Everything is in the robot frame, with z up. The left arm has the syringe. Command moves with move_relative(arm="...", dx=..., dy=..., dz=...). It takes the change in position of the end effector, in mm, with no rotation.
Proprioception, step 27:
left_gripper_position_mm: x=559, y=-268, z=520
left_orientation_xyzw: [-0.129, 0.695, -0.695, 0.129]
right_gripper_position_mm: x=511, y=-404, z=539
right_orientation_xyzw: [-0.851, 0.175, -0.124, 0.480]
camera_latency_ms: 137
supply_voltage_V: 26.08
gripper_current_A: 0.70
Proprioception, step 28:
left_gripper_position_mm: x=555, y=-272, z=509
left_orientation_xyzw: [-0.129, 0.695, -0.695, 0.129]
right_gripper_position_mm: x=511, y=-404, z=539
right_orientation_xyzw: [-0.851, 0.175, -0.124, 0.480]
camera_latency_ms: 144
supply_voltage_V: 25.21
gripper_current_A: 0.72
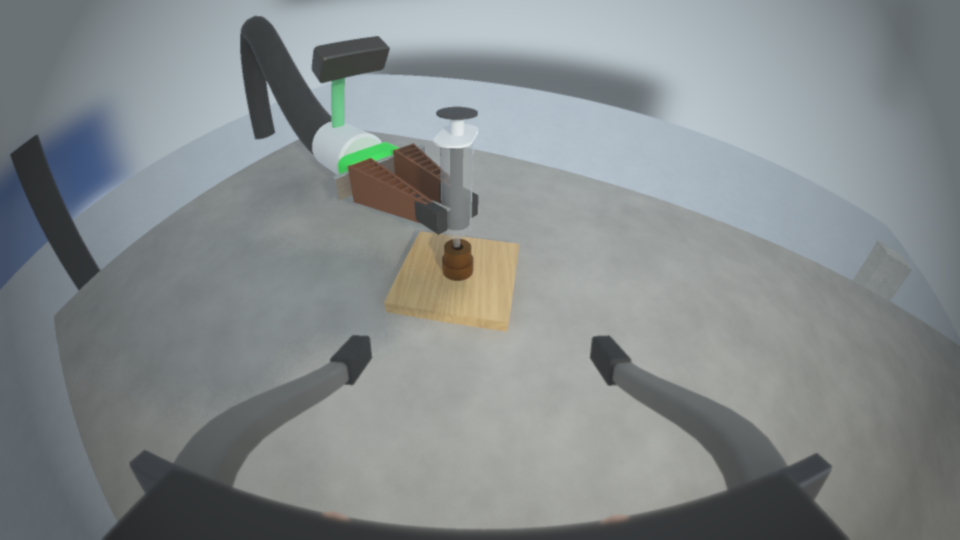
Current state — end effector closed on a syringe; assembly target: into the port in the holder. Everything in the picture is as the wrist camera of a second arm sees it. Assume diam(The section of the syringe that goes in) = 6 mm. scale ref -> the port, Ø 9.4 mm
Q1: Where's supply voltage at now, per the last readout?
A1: 25.21 V
